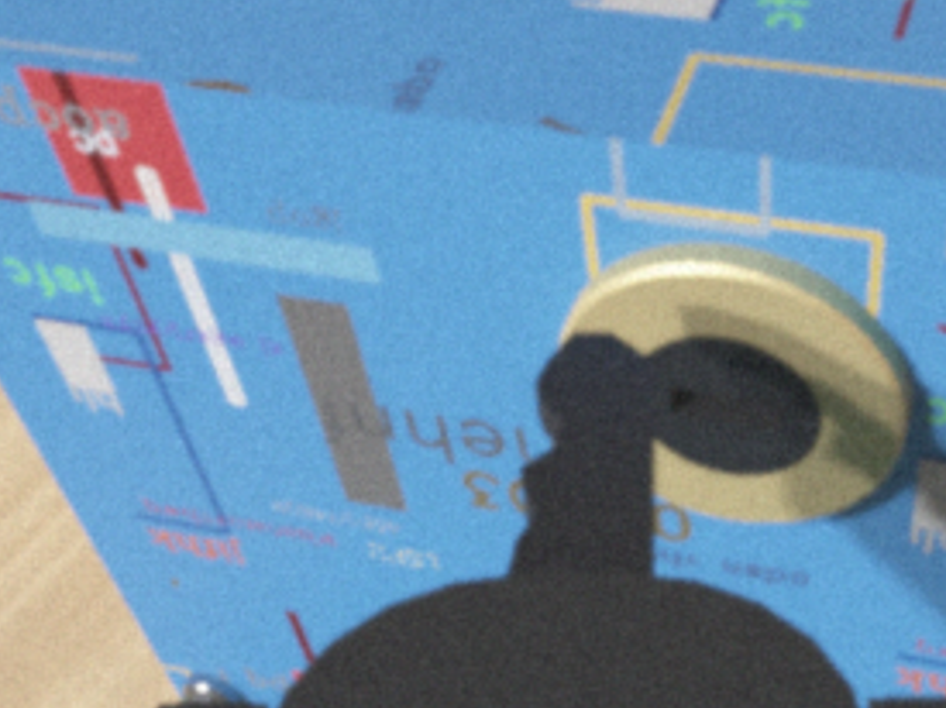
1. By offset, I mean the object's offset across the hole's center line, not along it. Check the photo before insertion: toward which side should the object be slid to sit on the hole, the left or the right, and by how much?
The right, 9.4 mm
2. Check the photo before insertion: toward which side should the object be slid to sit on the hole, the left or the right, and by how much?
The right, 9.4 mm
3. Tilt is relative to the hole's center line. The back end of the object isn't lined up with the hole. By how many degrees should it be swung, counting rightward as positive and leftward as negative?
-12.2°
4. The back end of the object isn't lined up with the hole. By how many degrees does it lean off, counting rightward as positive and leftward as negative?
+12.2°
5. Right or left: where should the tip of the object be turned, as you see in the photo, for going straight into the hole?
right
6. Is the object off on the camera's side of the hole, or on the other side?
the camera's side
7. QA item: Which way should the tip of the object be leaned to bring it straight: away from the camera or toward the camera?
The tip should be leaned 12.2° toward the camera.
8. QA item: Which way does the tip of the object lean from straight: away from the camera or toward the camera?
The tip leans 12.2° away from the camera.
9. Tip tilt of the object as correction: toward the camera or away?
As correction, the tip should be tilted 12.2° toward the camera.
